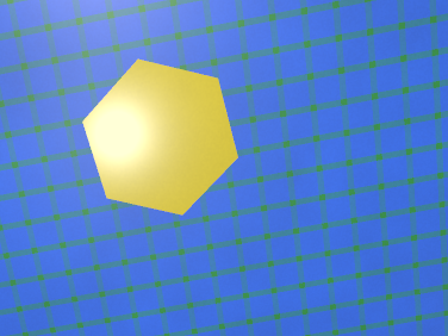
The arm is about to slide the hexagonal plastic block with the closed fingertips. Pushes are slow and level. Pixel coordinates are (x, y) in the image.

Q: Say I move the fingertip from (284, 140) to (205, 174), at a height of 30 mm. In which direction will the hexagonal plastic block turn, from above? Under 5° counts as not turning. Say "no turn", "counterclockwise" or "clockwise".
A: clockwise
